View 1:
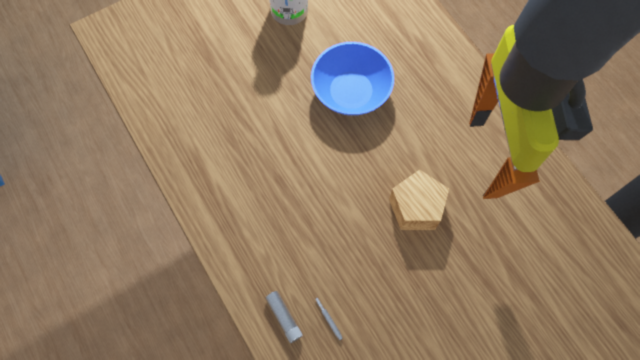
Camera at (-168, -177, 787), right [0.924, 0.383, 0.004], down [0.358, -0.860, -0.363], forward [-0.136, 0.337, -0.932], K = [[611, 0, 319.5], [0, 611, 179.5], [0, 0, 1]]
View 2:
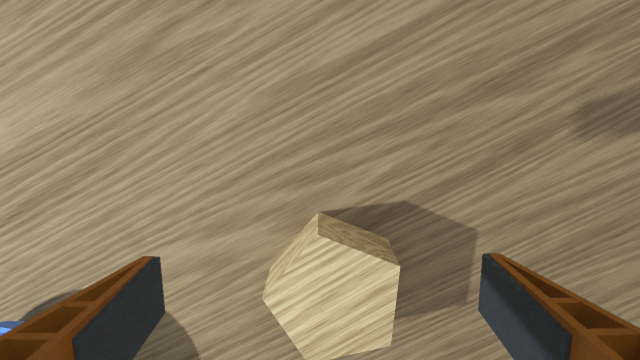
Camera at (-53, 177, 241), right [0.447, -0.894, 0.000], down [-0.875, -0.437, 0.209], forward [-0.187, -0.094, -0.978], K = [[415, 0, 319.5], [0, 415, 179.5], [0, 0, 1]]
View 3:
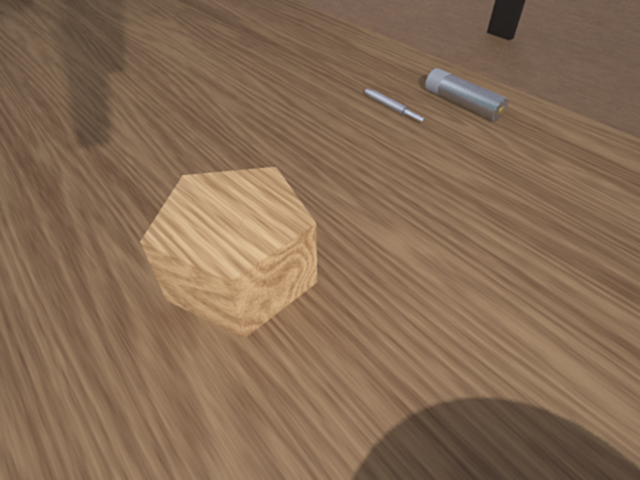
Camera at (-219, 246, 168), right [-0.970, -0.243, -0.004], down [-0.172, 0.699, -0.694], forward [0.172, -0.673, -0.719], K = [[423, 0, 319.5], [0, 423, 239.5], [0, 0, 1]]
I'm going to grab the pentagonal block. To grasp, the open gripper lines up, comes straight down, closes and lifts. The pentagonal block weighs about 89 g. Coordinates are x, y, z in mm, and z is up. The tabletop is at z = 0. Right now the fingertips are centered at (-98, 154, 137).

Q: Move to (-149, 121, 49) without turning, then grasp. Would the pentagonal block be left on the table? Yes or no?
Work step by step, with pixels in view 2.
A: Open fingertips: (249, 314) and (418, 313)
Their height above the table: 49 mm
Way in: clear.
Between the pads: nothing. They close 7 mm short of it.
Answer: Yes
